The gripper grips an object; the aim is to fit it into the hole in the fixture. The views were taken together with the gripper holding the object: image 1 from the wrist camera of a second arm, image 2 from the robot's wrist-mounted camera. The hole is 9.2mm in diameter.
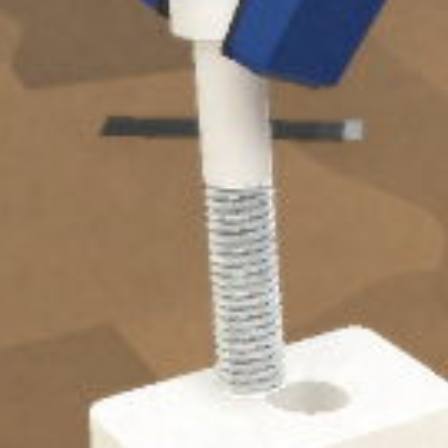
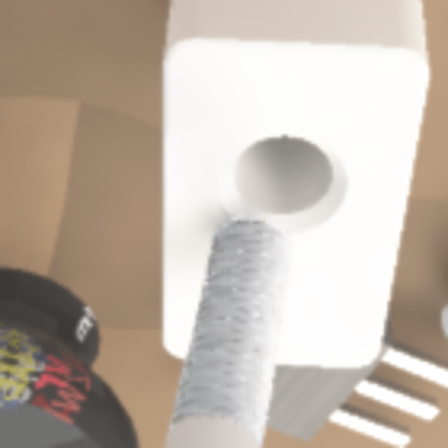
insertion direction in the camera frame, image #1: [0.00, 0.94, 0.34]
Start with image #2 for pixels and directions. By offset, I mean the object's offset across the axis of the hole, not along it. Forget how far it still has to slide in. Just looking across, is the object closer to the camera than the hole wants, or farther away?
farther away
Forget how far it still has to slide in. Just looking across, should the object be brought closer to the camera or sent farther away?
closer
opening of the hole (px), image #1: (309, 388)
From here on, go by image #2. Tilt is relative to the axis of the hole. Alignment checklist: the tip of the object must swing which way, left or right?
left
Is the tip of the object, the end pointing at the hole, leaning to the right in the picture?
Yes
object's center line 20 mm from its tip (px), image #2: (222, 400)
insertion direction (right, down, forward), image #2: [0.07, -0.75, 0.66]
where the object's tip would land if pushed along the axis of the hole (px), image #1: (252, 394)
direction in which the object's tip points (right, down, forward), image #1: [0.06, 0.97, 0.25]
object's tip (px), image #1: (252, 385)
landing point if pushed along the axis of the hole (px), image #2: (253, 237)
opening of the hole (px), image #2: (282, 185)
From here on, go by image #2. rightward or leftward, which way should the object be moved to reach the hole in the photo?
rightward
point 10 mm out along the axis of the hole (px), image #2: (281, 259)
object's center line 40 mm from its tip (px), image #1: (229, 48)
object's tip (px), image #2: (253, 245)
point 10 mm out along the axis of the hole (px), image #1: (309, 310)
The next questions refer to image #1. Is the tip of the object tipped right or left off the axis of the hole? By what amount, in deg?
right, 3 degrees
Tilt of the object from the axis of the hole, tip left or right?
right
